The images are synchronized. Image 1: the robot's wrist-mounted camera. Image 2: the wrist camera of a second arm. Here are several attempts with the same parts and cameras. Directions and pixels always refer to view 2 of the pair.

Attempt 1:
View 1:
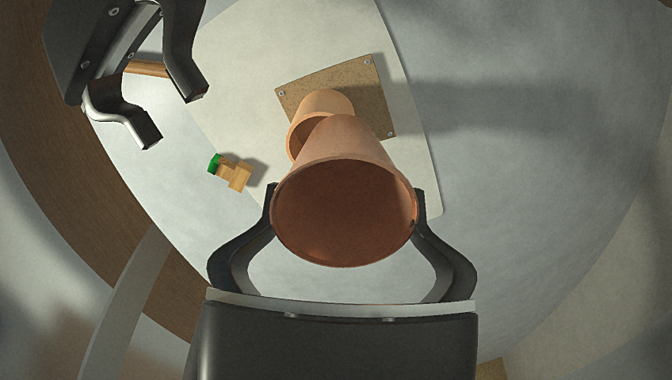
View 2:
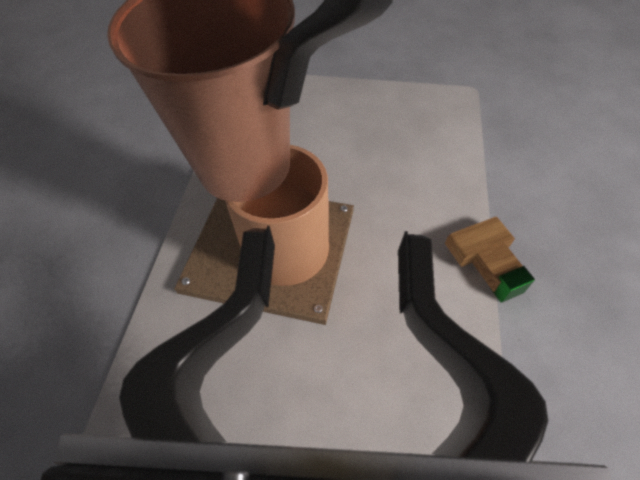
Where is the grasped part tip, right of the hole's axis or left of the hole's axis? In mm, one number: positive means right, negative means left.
-13

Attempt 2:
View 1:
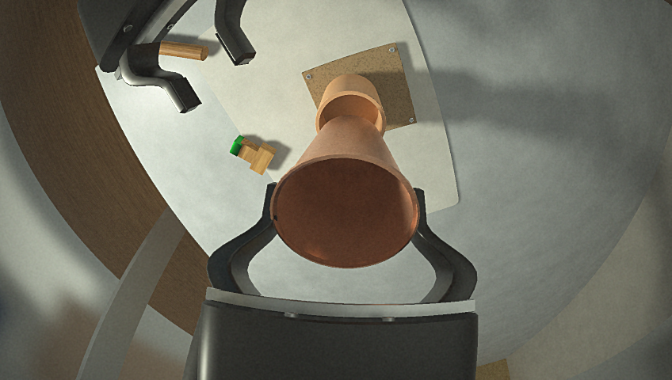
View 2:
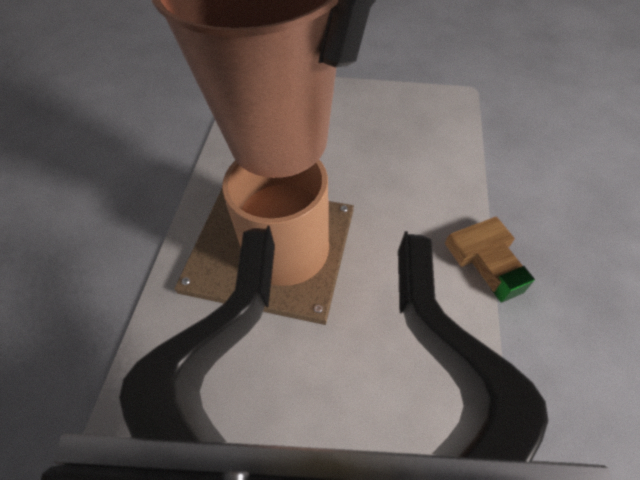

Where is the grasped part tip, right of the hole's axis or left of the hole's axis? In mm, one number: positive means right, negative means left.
5

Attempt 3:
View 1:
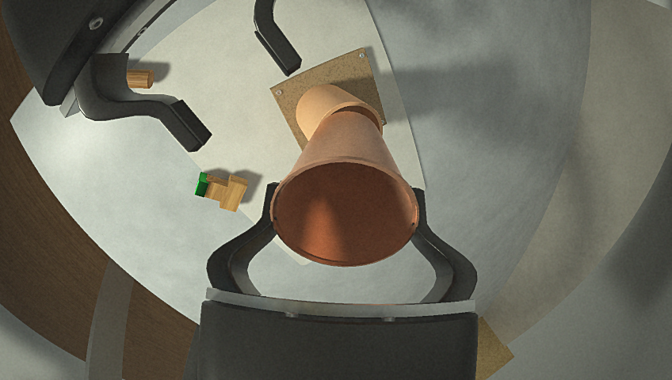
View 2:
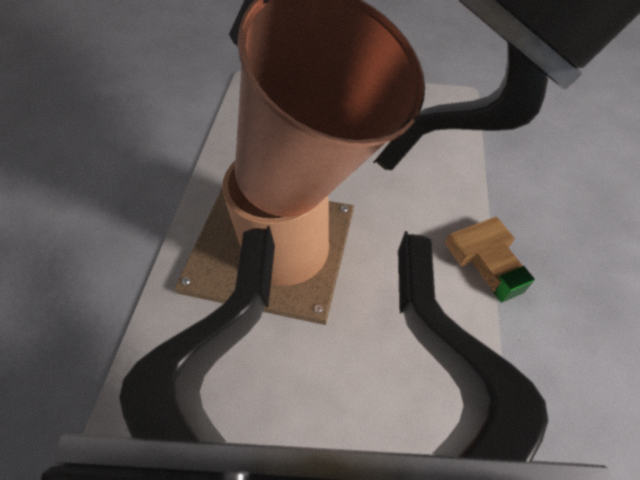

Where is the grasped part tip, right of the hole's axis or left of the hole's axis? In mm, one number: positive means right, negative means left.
4

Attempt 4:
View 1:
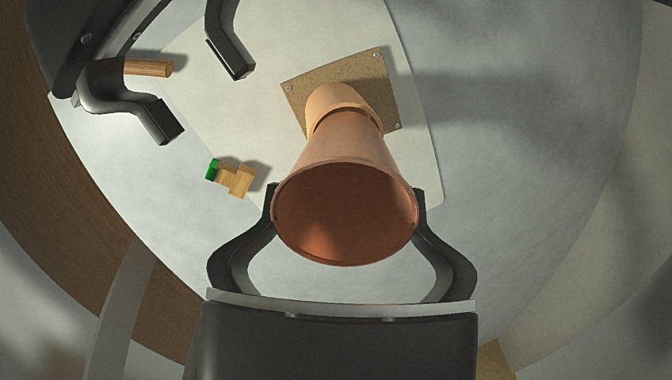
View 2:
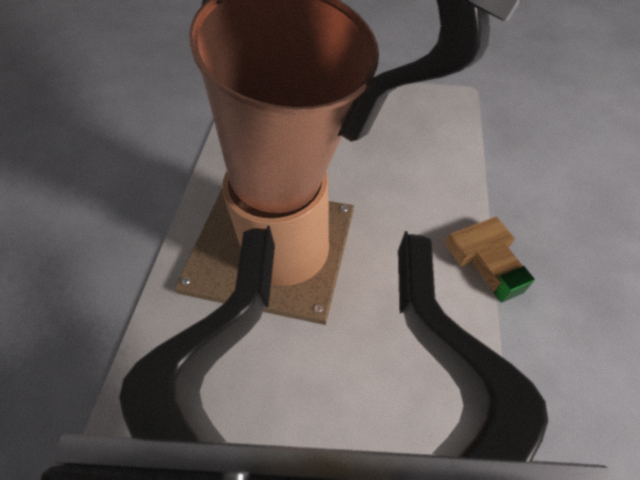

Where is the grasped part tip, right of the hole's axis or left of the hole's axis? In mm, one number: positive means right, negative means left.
1

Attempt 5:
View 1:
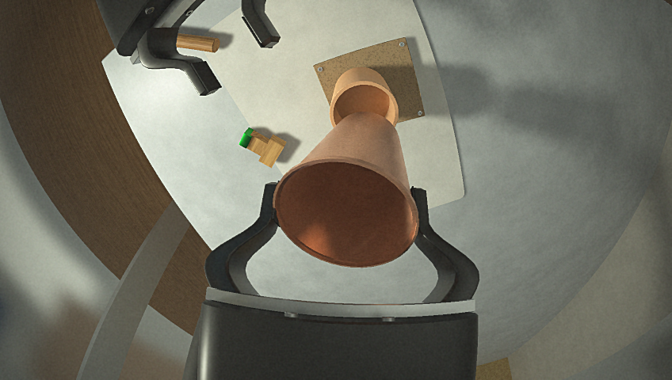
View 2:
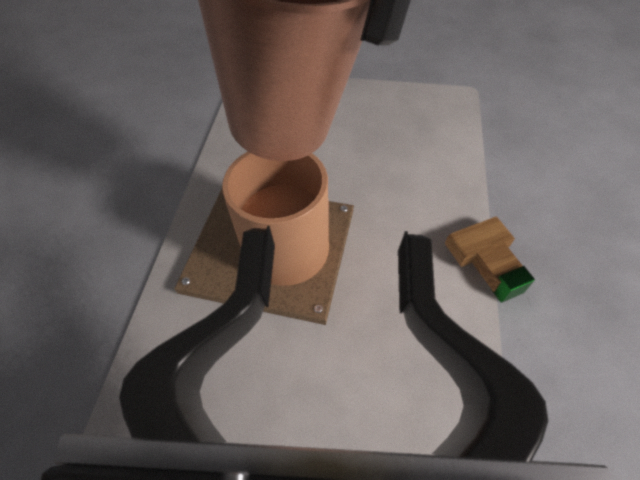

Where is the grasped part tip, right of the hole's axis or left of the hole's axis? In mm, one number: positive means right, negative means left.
6

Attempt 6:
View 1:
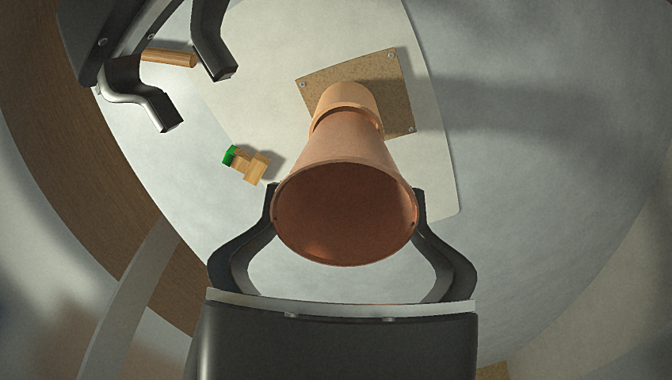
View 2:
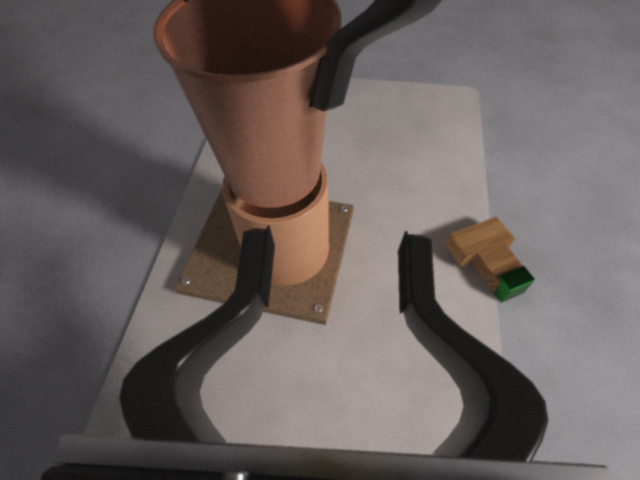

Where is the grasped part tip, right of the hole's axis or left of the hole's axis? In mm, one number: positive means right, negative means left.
0
